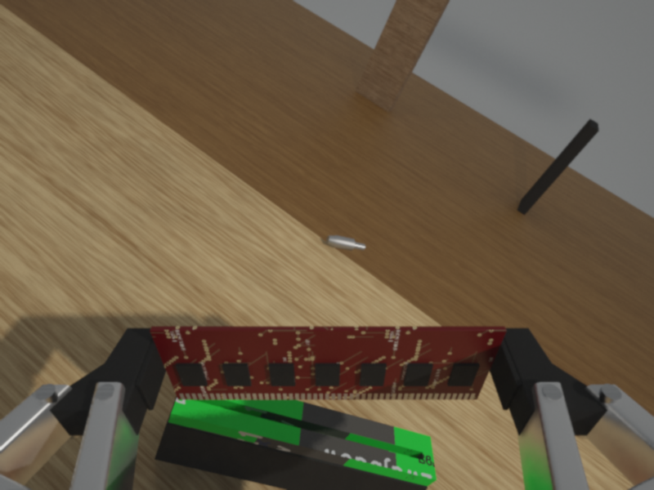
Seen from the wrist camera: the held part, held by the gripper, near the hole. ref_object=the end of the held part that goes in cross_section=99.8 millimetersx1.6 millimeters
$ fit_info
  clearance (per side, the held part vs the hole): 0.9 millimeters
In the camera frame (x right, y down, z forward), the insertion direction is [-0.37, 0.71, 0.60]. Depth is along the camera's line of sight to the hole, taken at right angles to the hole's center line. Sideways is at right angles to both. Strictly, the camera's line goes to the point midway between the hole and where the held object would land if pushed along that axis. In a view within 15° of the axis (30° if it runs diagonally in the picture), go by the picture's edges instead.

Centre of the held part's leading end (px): (327, 398)
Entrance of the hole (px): (314, 427)
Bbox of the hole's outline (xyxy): [193, 392, 421, 459]
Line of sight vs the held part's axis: 30.2°
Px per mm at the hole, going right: 2.5
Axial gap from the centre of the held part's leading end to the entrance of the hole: 38.4 mm
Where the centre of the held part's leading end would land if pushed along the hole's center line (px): (290, 445)
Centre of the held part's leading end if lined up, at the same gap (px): (353, 380)
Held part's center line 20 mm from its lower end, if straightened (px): (352, 366)

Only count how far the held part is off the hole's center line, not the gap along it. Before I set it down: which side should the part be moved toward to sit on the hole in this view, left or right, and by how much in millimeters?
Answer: Right, 3.0 millimeters

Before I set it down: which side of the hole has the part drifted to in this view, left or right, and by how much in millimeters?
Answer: Left, 3.0 millimeters

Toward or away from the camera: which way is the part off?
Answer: Toward the camera

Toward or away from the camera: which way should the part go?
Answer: Away from the camera

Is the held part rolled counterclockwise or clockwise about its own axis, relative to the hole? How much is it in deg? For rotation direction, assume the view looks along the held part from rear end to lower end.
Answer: 3.6° counterclockwise

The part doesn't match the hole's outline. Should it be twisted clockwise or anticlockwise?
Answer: clockwise

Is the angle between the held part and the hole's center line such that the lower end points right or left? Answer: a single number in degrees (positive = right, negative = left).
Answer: 18.3

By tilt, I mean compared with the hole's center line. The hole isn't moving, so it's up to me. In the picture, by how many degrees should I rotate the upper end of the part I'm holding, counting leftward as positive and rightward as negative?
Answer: -18.3°
